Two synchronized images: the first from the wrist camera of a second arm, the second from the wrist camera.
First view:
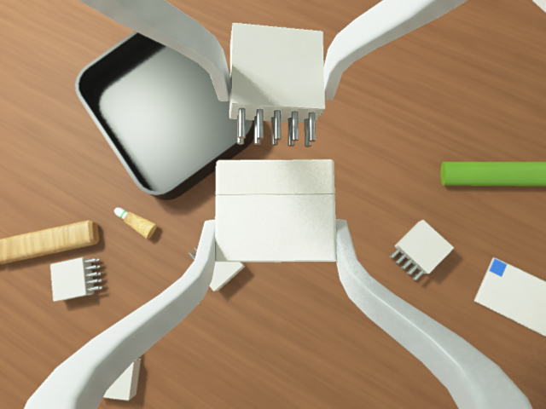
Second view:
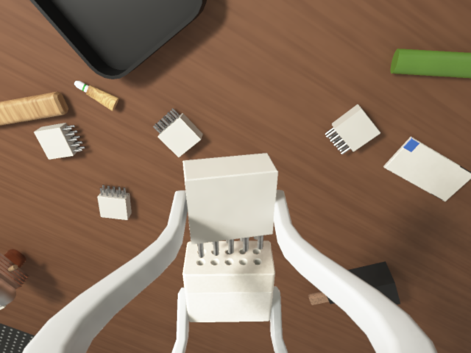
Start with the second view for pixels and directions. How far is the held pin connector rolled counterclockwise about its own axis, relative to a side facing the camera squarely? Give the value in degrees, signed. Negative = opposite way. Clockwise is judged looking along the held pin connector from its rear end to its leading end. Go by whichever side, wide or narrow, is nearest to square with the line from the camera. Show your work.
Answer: Across its leading end, its midline runs from (197, 250) to (260, 242)
Square to the camera, that would run from (197, 246) to (261, 246)
So it's rolled about 10° counterclockwise
So: 10
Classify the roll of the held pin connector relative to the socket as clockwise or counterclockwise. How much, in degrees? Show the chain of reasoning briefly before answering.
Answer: Across its leading end, its midline runs from (197, 250) to (260, 242)
Matched to the socket, that would run from (197, 246) to (261, 246)
So it's rolled about 10° counterclockwise
So: 10° counterclockwise
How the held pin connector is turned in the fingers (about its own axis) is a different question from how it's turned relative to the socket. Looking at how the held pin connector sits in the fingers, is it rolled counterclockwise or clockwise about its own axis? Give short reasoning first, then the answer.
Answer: Across its leading end, its midline runs from (197, 250) to (260, 242)
Square in the fingers, that would run from (197, 246) to (261, 246)
So it's rolled about 10° counterclockwise
So: Counterclockwise
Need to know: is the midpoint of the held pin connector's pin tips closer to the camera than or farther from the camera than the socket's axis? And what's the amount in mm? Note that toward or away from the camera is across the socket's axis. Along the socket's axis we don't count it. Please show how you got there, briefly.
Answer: The second view: leading end at (229, 246), socket at (229, 256)
The first view: leading end at (276, 142), socket at (275, 167)
Let g be the gap along the axis, d the offset away from the second view's camera, and s the offset to the right in the second view
s ≈ 0.3 mm
In the second view it looks 3.4 mm out along the axis: 0.69 g + 0.73 d = 3.4
In the first view it looks 7.3 mm out along the axis: 0.97 g - 0.25 d = 7.3
Solving: g = 7.0 mm, d = -2.0 mm
So: 2.0 mm closer
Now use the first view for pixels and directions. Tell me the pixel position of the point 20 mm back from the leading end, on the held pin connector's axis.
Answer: (275, 77)
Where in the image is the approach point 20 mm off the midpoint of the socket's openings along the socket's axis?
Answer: (274, 102)
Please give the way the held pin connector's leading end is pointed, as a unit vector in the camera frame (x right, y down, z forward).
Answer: [0.01, 0.99, -0.15]
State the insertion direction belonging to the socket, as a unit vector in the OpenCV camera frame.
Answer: [0.01, 0.99, -0.15]
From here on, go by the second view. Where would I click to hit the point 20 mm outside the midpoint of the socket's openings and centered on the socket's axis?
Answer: (228, 213)
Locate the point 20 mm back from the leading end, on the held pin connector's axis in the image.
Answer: (229, 200)
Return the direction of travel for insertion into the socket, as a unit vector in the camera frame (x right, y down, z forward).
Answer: [0.00, 0.84, 0.54]
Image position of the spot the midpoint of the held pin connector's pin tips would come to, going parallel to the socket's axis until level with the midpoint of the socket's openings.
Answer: (229, 260)
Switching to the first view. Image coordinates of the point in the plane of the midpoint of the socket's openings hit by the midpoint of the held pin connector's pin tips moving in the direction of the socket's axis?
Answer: (276, 165)
